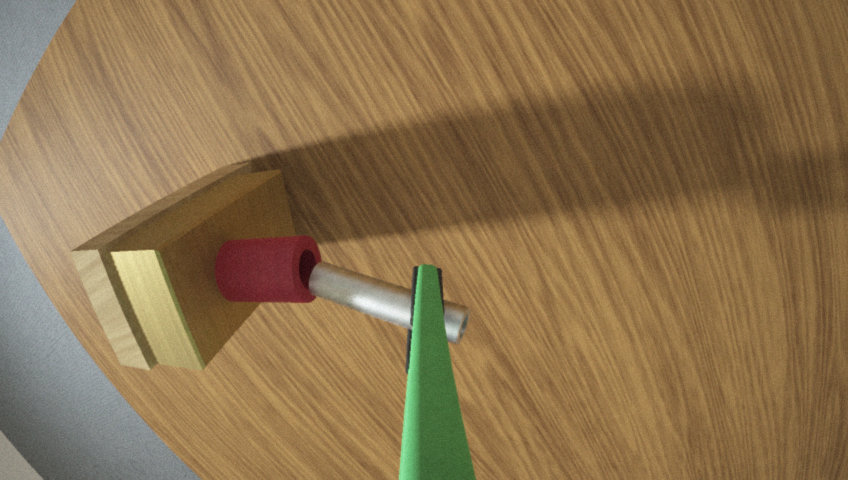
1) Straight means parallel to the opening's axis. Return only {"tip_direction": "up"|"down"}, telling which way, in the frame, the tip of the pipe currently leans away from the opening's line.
{"tip_direction": "up"}

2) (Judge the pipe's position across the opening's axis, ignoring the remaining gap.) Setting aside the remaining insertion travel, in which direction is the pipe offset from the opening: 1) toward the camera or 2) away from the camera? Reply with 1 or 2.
2

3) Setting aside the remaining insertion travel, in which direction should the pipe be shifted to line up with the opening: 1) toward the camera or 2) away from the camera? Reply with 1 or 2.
1

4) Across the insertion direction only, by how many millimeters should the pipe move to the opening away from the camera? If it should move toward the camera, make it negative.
-1.6 mm

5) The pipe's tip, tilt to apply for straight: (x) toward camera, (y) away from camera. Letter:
x

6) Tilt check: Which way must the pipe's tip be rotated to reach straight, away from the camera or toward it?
The tip must be rotated 5° toward the camera.

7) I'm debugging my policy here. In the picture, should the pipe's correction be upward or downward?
Upward
